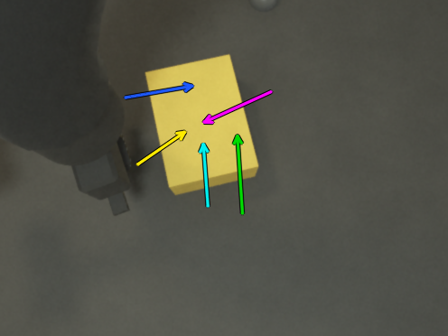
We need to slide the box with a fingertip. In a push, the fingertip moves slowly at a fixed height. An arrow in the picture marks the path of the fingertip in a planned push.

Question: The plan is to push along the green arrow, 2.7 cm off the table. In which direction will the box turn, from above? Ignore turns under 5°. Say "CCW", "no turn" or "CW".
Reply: CCW
